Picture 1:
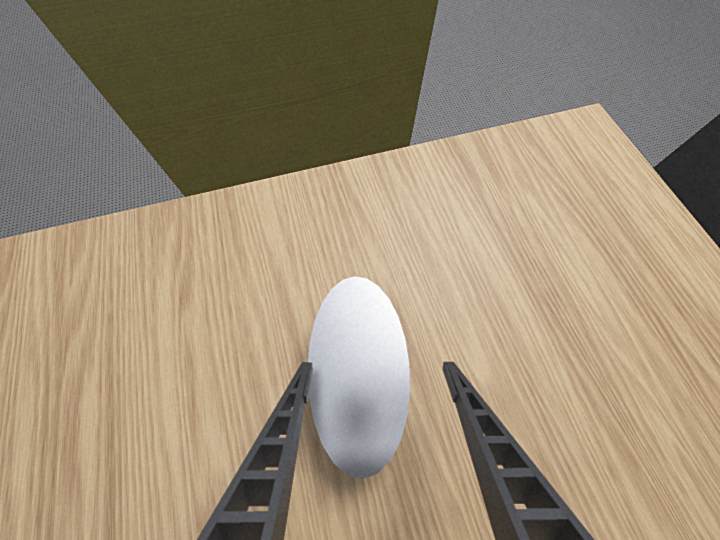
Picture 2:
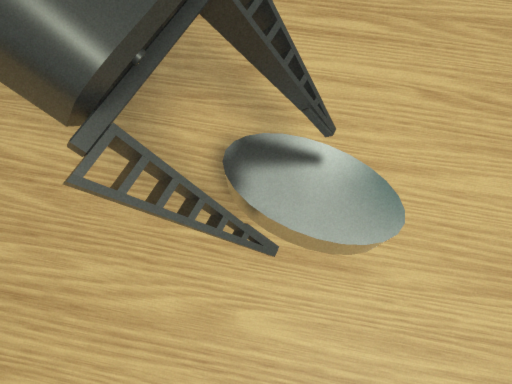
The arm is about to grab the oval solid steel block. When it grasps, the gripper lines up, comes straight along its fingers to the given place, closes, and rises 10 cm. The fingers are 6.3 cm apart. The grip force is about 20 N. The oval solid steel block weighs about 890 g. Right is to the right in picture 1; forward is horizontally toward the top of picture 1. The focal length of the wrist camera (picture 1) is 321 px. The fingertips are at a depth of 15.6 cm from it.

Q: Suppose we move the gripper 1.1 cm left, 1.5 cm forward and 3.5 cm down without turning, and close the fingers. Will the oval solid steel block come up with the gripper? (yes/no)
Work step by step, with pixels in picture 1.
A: Open fingertips: (302, 347) and (407, 346)
Their height above the table: 0.7 cm
Way in: clear.
The fingers overlap it by 3.5 cm from their tips.
Width at the pads: 5.3 cm
Once gripped, the pads press on it head-on.
Weight: about 890 g
Center of mass: (358, 368)
The pads can hold that.
Answer: yes
